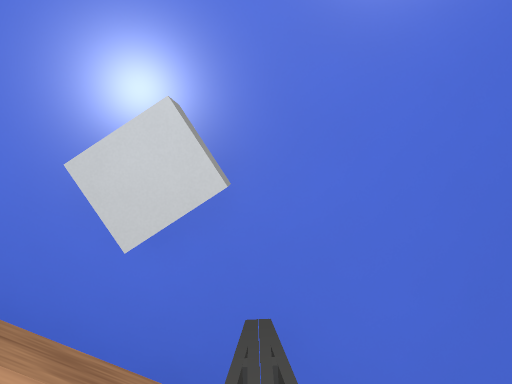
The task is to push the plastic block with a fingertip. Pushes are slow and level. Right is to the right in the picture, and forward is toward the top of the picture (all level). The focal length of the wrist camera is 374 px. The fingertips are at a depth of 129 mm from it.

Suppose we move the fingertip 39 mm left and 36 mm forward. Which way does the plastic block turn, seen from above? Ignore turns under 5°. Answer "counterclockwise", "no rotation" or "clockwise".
clockwise
